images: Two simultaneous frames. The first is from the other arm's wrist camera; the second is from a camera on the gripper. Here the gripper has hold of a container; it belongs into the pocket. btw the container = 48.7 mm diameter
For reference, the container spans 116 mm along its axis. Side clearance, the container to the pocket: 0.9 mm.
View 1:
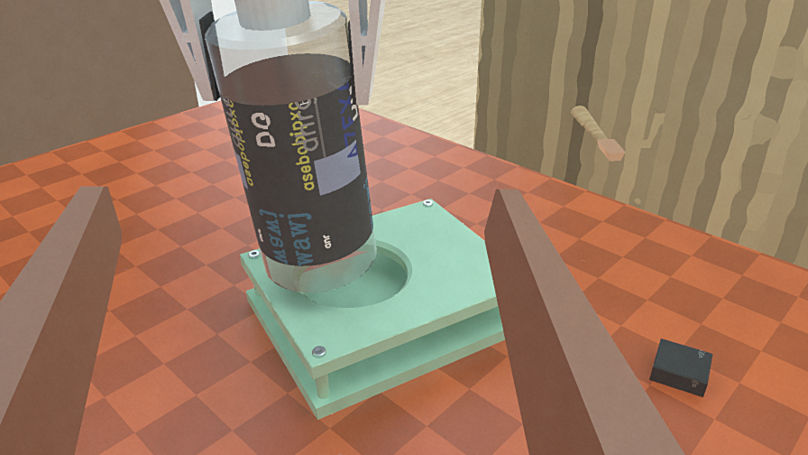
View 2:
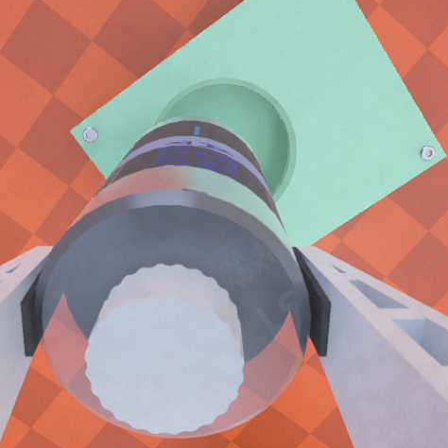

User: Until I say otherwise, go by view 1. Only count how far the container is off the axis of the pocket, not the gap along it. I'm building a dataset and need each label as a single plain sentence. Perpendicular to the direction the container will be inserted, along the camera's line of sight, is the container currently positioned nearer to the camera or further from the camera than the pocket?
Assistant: It is positioned nearer to the camera.

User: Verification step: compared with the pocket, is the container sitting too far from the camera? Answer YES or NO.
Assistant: NO

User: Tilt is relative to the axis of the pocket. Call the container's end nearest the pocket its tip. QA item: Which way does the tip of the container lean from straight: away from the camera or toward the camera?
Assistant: The tip leans 3° away from the camera.

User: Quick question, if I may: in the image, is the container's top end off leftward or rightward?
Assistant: It is off 4° leftward.

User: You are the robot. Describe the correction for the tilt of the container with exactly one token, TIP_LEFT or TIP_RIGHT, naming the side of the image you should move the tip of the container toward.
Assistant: TIP_LEFT

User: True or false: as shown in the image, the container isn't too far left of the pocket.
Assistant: False

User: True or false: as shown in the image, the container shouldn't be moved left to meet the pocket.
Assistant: True

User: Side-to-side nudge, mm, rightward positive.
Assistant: 13.4 mm
